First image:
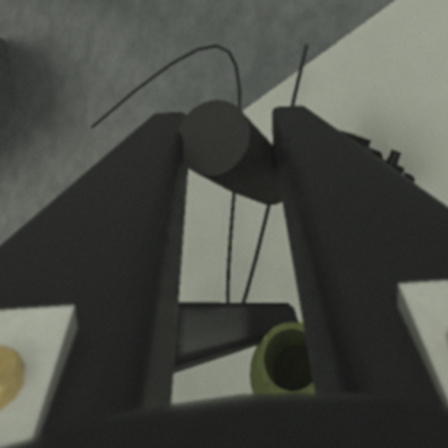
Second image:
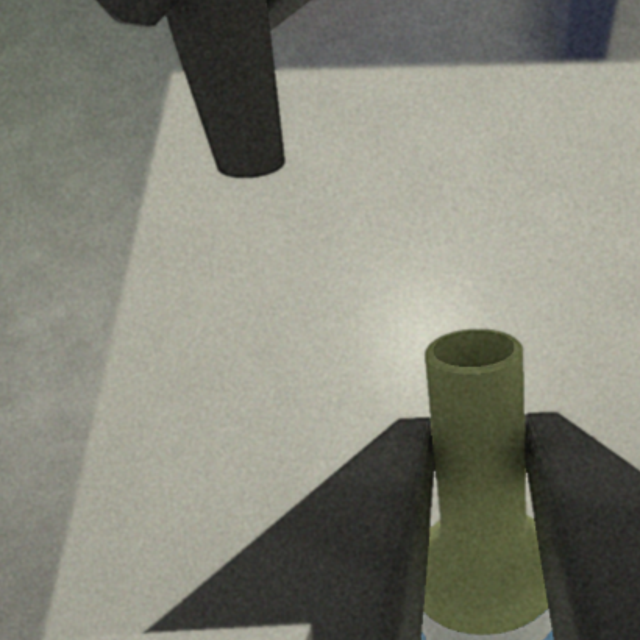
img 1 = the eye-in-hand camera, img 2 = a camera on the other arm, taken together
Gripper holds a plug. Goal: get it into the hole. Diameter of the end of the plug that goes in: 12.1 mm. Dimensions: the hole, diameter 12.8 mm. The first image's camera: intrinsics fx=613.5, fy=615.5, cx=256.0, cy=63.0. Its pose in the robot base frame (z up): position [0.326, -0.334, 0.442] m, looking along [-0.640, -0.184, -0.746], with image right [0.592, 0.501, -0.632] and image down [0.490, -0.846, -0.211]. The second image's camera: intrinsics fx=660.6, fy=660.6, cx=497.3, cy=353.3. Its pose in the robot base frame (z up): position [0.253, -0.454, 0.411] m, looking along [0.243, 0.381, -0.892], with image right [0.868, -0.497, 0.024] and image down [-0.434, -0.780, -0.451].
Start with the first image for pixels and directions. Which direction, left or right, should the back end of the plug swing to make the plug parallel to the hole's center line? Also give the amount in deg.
12° right

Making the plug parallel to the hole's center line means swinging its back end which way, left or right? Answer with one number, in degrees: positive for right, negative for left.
+12

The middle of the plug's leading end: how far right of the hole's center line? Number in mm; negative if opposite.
-2.3

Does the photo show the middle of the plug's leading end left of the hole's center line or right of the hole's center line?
left

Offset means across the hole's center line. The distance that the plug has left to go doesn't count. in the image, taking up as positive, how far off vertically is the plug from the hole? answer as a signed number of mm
+31.6 mm

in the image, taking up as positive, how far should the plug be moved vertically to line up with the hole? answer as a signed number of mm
-31.6 mm

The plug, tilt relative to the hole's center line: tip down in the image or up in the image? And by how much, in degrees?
7° up

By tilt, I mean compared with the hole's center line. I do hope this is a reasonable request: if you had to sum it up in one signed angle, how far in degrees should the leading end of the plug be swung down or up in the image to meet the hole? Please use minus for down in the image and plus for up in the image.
-7°
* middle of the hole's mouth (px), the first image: (291, 359)
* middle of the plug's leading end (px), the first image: (271, 182)
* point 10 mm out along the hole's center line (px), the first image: (290, 354)
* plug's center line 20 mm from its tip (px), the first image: (241, 159)
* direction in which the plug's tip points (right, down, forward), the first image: [0.30, 0.38, 0.88]
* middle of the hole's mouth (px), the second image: (473, 348)
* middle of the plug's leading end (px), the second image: (251, 164)
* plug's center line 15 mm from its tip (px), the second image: (227, 55)
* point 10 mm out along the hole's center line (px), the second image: (470, 288)
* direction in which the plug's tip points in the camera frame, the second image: [-0.03, 0.76, 0.65]
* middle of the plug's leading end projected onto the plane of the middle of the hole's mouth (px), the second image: (286, 338)
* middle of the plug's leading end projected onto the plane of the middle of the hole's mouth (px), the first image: (279, 220)
